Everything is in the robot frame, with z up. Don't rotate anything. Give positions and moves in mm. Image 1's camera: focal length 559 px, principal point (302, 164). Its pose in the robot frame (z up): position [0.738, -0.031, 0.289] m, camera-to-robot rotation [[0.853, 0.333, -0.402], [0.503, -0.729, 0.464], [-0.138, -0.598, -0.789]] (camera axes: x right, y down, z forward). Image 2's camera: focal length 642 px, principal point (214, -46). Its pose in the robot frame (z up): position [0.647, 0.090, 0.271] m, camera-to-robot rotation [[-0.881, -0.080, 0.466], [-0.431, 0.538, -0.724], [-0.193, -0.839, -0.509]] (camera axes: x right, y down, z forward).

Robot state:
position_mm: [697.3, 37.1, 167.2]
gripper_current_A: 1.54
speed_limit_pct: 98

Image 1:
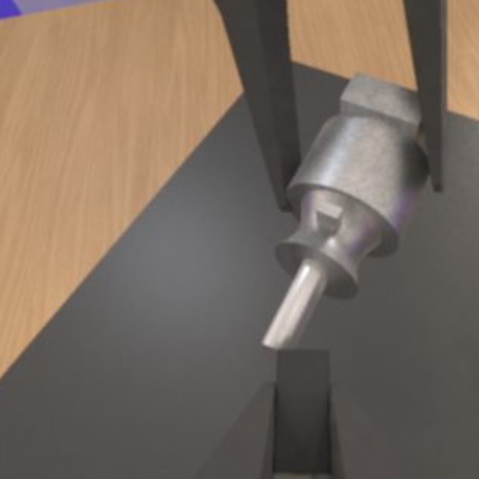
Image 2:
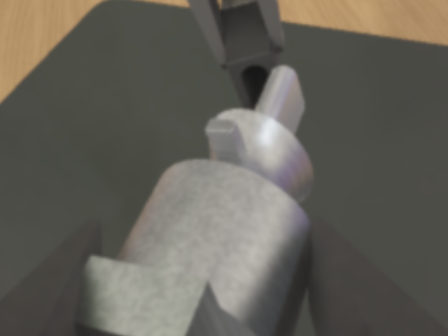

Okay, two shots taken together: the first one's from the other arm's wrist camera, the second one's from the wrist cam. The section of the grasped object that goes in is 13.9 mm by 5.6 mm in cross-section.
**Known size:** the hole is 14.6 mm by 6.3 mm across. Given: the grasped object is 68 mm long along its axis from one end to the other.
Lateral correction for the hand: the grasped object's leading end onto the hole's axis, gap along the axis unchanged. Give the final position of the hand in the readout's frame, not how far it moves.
[703.2, 40.4, 167.3]
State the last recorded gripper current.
1.54 A
